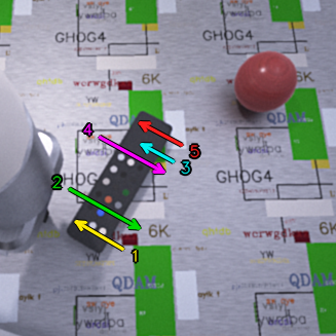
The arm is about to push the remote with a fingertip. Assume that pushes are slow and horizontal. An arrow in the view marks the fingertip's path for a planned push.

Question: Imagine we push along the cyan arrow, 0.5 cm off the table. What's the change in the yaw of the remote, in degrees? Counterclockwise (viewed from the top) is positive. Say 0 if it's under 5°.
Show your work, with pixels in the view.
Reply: The push goes from (173, 161) to (142, 144).
In the view, it goes mostly left.
The center of mass is at (121, 179).
The push's line passes above the center of mass.
Pushing left, above the center of mass, turns it counterclockwise.
Answer: 18
